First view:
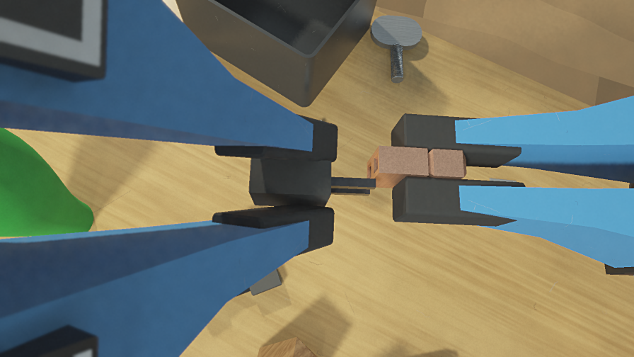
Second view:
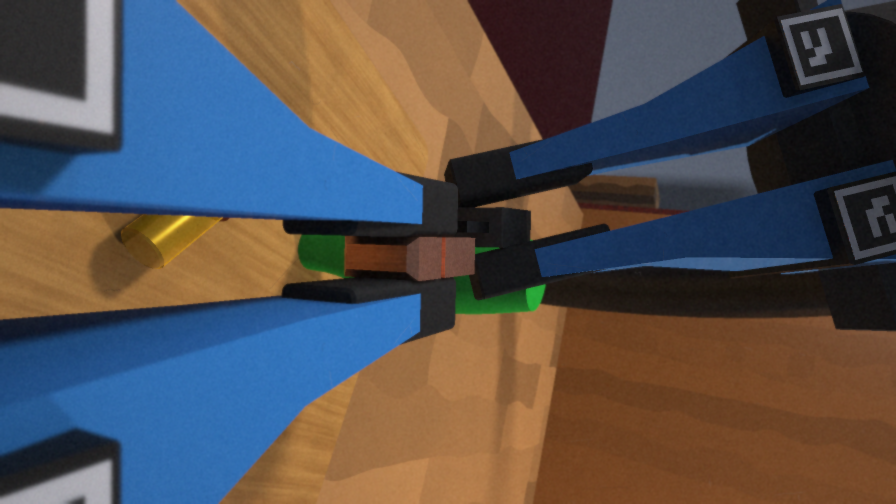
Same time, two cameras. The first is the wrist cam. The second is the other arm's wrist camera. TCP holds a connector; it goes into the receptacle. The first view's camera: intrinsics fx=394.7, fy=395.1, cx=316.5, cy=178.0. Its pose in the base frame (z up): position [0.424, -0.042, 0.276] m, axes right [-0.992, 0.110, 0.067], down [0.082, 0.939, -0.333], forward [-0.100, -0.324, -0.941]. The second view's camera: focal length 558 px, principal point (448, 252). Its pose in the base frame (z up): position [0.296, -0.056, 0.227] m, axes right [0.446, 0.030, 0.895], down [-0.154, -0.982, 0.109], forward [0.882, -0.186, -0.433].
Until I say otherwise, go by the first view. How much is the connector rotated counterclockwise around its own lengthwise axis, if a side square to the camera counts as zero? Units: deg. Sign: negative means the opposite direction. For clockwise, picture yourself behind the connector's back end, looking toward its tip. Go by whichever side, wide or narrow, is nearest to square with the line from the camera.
14
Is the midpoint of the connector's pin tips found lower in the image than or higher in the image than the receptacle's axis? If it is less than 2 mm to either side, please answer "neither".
Lower
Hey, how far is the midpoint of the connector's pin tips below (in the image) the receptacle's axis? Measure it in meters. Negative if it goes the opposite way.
0.0055
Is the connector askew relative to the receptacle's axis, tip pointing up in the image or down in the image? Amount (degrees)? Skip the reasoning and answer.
Up, 1°
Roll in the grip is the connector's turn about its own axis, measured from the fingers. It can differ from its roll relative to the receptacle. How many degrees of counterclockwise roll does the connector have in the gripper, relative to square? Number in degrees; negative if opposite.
16
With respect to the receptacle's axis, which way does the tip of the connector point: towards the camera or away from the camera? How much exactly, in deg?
Towards, 1°
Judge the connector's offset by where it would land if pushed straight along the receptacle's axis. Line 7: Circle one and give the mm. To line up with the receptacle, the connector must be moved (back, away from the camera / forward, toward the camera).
Back, away from the camera, 2.0 mm
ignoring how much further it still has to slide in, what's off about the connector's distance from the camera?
it's too close
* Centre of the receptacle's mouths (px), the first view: (372, 167)
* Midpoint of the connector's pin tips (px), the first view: (372, 187)
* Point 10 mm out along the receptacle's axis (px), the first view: (336, 165)
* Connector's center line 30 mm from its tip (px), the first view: (261, 183)
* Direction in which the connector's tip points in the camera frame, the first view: [1.00, 0.04, 0.06]
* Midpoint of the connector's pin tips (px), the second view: (444, 226)
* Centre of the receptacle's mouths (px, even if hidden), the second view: (441, 254)
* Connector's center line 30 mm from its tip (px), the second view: (496, 228)
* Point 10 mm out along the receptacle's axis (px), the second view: (462, 253)
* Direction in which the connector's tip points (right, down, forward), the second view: [-0.44, 0.03, -0.90]
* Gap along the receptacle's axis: 0.0002 m
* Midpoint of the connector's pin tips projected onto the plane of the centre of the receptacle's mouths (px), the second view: (443, 226)
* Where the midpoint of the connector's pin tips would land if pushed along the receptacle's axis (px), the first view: (372, 187)
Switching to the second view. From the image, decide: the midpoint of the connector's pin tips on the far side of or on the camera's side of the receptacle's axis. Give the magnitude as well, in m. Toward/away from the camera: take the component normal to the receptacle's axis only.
Camera's side, 0.0005 m
